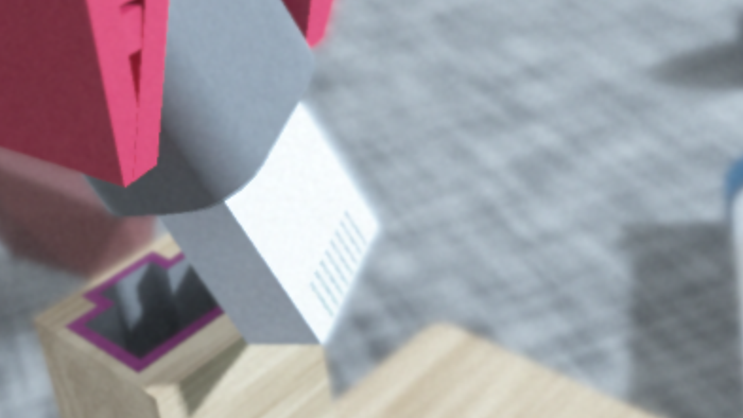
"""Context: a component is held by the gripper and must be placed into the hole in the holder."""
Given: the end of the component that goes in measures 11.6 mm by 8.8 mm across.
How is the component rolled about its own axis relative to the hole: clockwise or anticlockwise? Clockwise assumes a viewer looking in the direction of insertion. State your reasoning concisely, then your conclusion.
Across its bottom, its midline runs from x=286, y=347 to x=343, y=230
Matched to the hole, that would run from x=268, y=344 to x=361, y=231
So it's rolled about 18° anticlockwise
=> Anticlockwise
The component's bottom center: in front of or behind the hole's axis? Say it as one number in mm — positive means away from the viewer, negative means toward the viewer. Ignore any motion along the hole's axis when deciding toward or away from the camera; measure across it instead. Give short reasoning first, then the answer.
Bottom at x=316, y=286, hole at x=170, y=302
Gap along the axis ≈ 2.2 mm
Pushed straight in, it lands at x=320, y=311
Its miss has a component of 36.1 px toward the viewer
Scale that way ≈ 7.79 px/mm
Offset = 36.1 / 7.79 = 4.6 mm
=> -4.6
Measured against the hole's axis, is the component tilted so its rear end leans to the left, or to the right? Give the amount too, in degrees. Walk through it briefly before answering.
Bottom at x=316, y=286
20 mm back along its center line: x=178, y=81
If it were straight, that would be at x=276, y=43
The difference has a component of 102.8 px to the left
At about 14.66 px/mm, that's 102.8 / 14.66 = 7.0 mm
Its rear end leans asin(7.0 / 20) = 20° that way, so its bottom points to the right
=> Left, 20°
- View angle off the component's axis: 55°
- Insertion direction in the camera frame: [0.18, 0.91, 0.37]
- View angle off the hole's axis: 55°
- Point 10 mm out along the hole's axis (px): x=146, y=193
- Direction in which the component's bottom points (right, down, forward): [0.52, 0.78, 0.36]
